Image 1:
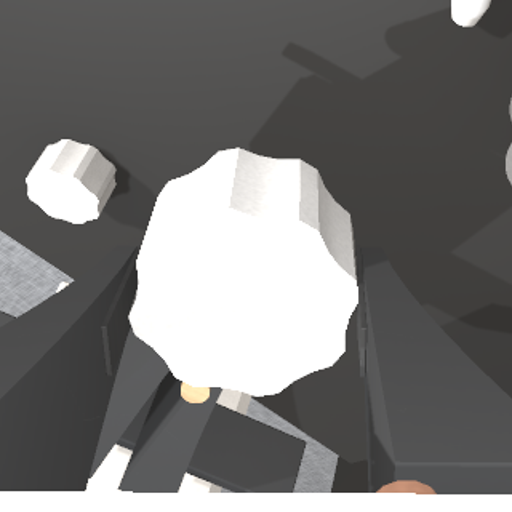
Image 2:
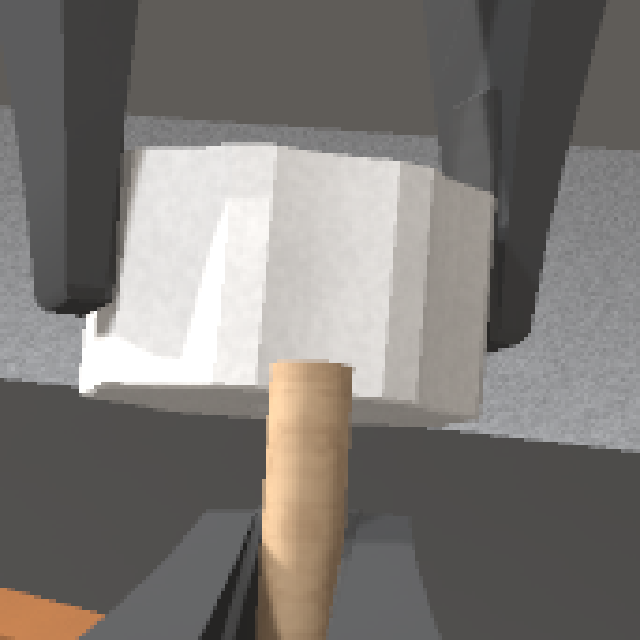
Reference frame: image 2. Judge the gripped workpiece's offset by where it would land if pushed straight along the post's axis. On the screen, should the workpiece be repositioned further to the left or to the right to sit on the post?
It should be repositioned further to the right.
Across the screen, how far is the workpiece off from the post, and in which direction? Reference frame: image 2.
2.1 mm to the left
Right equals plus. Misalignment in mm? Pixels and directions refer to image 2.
-2.1 mm
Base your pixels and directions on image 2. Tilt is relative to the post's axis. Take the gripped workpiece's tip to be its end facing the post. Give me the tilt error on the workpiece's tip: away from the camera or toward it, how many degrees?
Away from the camera, 2°
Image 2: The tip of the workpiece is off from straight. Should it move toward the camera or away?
toward
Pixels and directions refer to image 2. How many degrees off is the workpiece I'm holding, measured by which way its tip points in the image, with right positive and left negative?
-2°
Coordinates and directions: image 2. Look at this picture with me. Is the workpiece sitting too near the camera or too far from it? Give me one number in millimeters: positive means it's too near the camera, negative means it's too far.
-32.9 mm
